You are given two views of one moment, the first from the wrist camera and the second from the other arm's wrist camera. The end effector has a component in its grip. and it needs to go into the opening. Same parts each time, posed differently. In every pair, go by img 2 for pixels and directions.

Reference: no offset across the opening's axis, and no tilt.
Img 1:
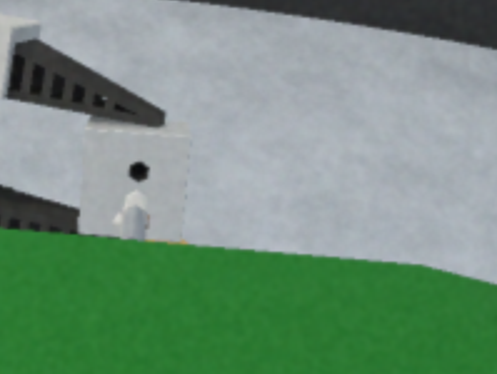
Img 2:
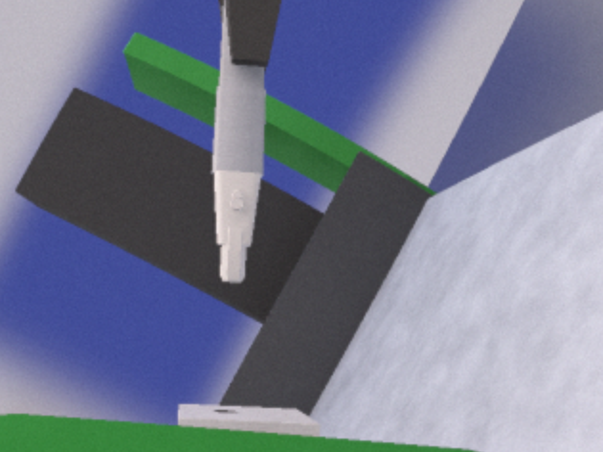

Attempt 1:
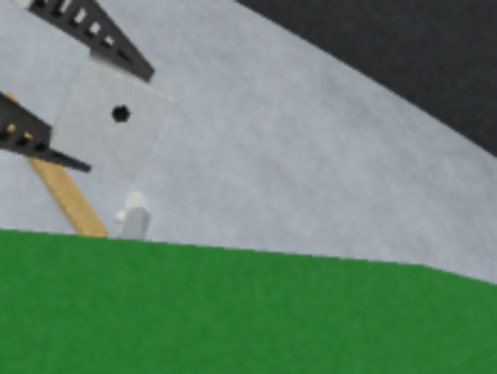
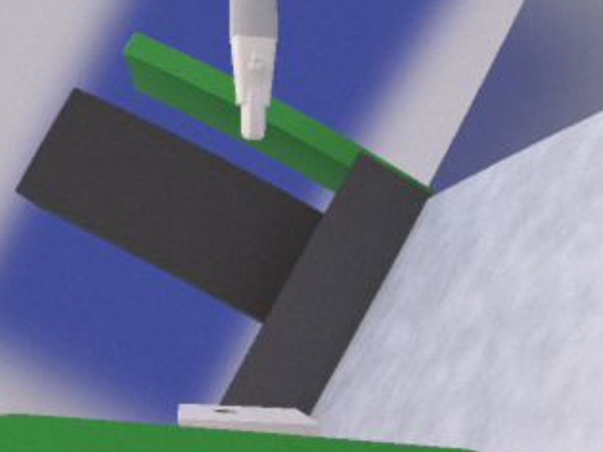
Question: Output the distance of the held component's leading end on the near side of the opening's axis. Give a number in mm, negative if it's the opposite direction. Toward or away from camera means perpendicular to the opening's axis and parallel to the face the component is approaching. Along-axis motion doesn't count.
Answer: -2.4
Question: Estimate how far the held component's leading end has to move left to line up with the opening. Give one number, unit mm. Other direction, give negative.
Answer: 2.7
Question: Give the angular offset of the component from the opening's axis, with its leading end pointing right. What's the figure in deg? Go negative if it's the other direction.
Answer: 2

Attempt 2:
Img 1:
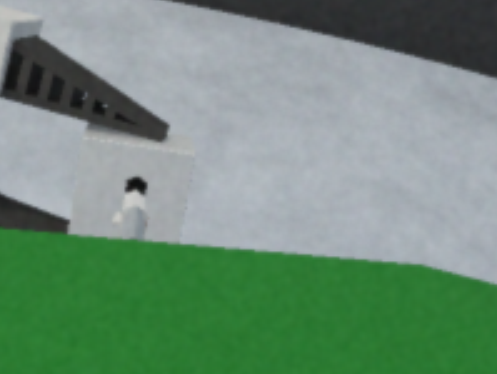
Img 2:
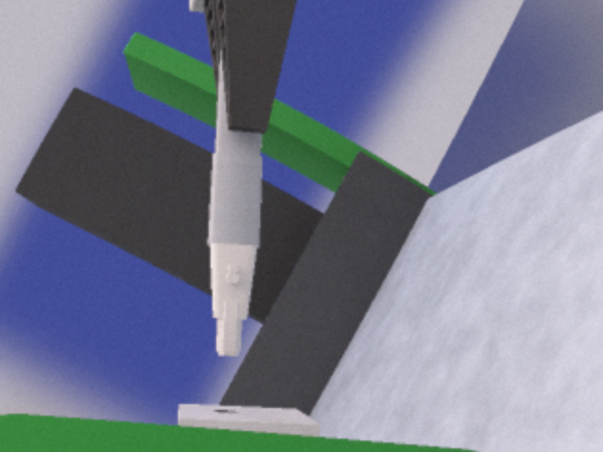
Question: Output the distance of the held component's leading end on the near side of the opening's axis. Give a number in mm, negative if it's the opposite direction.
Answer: 0.1
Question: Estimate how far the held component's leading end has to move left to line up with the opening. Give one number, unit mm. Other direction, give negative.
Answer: 0.0
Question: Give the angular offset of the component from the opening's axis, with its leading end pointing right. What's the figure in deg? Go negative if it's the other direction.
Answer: 0

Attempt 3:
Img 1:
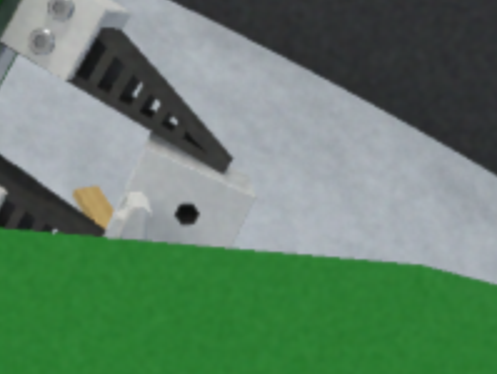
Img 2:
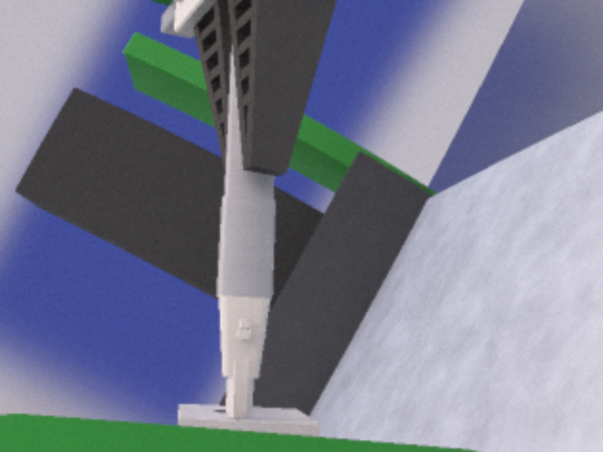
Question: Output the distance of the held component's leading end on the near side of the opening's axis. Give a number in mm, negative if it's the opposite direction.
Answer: 10.2
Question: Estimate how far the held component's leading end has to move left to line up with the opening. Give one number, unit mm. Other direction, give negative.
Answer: 2.5
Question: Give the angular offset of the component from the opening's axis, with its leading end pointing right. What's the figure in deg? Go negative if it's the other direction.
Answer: 0
